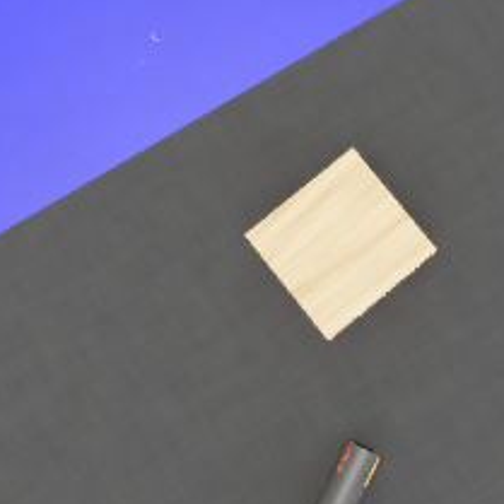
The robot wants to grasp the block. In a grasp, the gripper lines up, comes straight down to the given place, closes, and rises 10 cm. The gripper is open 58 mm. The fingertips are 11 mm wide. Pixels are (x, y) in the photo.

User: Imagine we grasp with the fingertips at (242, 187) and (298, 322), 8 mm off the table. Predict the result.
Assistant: A finger hits the block on the way in.
